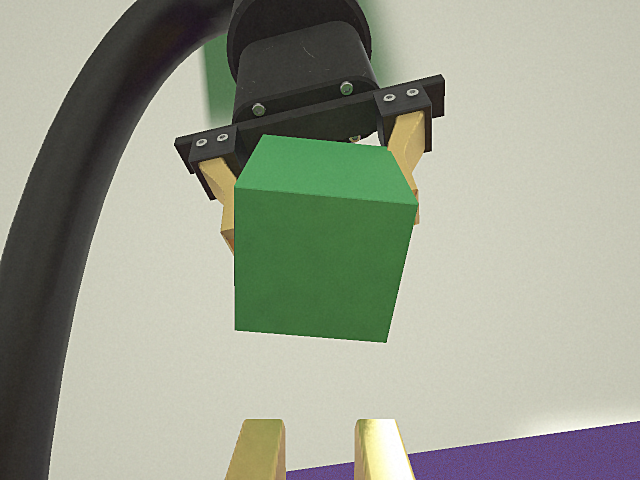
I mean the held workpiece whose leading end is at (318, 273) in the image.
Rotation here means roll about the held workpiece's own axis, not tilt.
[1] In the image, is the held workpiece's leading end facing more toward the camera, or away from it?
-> toward
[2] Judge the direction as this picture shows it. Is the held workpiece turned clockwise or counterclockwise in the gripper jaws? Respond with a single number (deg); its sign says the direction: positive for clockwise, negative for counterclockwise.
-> 18
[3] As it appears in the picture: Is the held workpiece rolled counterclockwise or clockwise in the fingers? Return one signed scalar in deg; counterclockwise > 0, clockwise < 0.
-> -18
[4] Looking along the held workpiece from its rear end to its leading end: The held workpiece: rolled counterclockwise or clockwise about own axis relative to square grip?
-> counterclockwise
